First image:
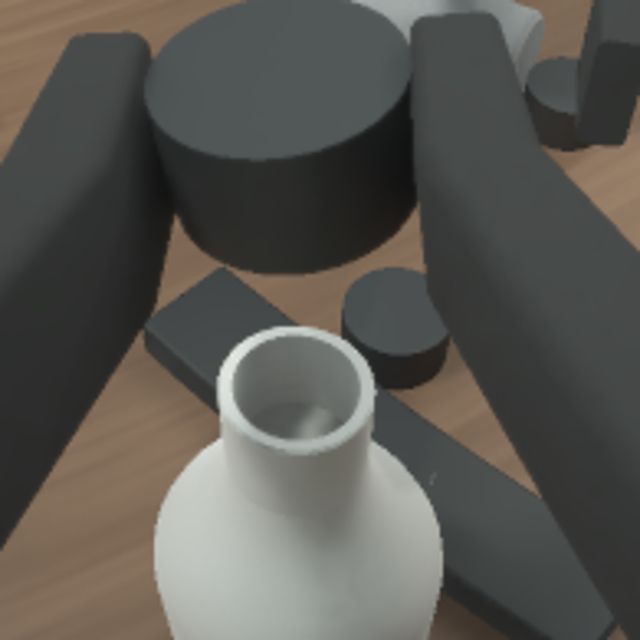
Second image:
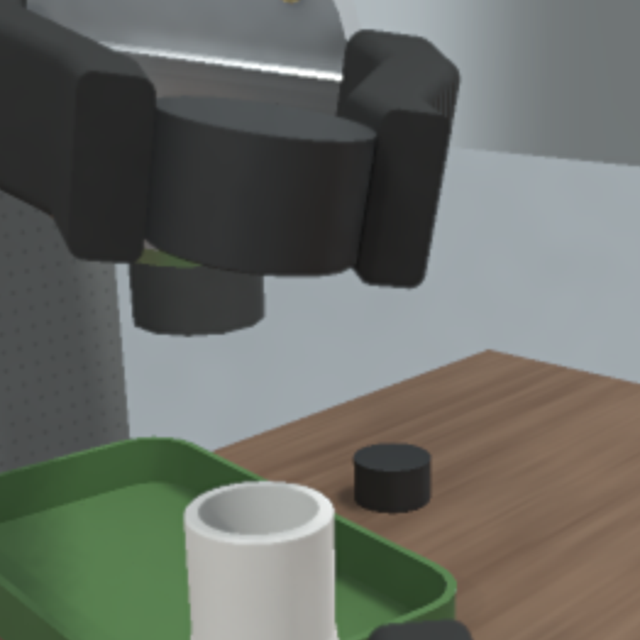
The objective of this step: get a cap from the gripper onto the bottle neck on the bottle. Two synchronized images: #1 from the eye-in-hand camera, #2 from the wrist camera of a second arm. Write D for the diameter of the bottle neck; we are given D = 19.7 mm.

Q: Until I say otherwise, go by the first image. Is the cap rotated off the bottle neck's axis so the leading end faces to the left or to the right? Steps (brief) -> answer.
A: Leading end at (298, 185)
10 mm back along its center line: (284, 110)
If it were straight, that would be at (299, 113)
The difference has a component of 15.5 px to the left
At about 10.29 px/mm, that's 15.5 / 10.29 = 1.5 mm
Its tail end leans asin(1.5 / 10) = 9° that way, so its leading end points to the right
Answer: Right
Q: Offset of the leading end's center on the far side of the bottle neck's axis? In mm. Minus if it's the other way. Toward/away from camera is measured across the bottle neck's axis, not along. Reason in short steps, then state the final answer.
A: The first image: leading end at (298, 185), bottle neck at (296, 386)
The second image: leading end at (249, 247), bottle neck at (258, 509)
Let g be the gap along the axis, d the offset away from the first image's camera, and s the offset to the right in the first image
s ≈ 0.1 mm
In the first image it looks 20.6 mm out along the axis: 0.55 g + 0.84 d = 20.6
In the second image it looks 31.2 mm out along the axis: 0.92 g - 0.39 d - 0.08 s = 31.2
Solving: g = 34.7 mm, d = 1.8 mm
Answer: 1.8
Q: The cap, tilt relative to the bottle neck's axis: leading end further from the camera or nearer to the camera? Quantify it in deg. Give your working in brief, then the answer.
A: If it were straight, the cap would be seen about 44° from end-on
It's seen about 48° from end-on
Its tail end leans 48 - 44 = 4° further from the camera, so its leading end points nearer to the camera
Answer: 4° nearer
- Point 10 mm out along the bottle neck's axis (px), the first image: (296, 340)
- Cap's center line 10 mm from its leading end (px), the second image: (260, 162)
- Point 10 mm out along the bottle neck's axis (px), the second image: (255, 437)
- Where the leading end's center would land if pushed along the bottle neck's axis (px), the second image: (261, 514)
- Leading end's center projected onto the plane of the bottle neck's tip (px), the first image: (296, 374)
